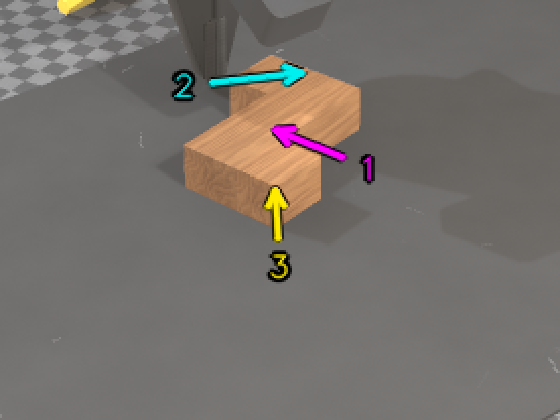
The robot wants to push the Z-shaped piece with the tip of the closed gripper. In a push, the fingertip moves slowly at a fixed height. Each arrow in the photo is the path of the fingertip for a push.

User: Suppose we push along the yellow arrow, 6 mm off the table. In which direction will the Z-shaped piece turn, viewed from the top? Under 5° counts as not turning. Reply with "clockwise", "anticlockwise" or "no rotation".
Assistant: no rotation

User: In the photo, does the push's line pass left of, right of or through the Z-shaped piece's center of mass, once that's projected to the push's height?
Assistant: Through it

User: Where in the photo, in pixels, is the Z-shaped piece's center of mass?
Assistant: (273, 136)

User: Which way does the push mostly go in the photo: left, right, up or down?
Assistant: up

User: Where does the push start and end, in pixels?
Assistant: From (278, 239) to (275, 189)
